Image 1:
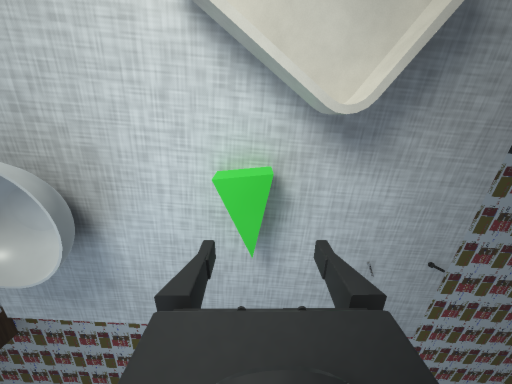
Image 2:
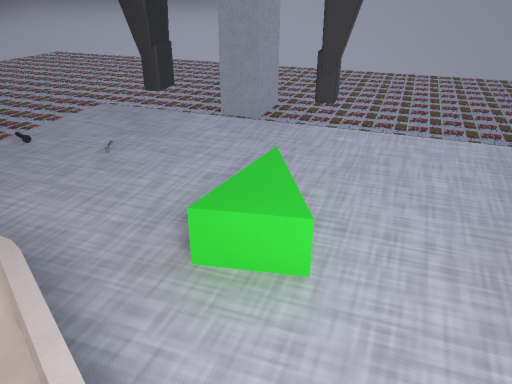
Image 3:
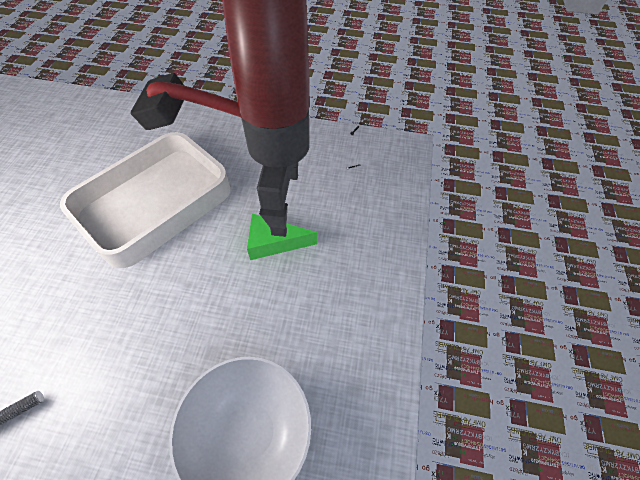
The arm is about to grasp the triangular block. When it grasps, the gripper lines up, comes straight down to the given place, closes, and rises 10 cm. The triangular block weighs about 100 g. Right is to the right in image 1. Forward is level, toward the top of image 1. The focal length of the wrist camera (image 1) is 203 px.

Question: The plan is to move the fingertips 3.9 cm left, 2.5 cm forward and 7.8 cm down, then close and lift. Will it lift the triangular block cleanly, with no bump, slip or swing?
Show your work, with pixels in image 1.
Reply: Open fingertips: (193, 193) and (266, 193)
Their height above the table: 0.3 cm
Way in: clear.
The fingers overlap it by 3.1 cm from their tips.
Width at the pads: 5.4 cm
Once gripped, the pads press on it about 15° from head-on.
Weight: about 100 g
Center of mass: (246, 200), 0.4 cm horizontally from the middle of where it's gripped
The pads can hold that.
Answer: Yes

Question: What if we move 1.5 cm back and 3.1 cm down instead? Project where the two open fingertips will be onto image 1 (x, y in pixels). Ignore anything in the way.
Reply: (221, 243) and (305, 243)
